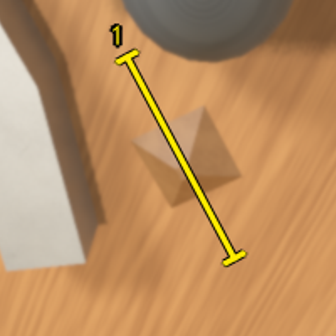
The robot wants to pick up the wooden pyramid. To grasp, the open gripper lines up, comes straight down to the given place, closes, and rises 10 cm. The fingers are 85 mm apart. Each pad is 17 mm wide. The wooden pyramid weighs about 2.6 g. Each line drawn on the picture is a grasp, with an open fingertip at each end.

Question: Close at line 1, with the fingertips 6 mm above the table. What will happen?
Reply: It slips out of the fingers as they lift.
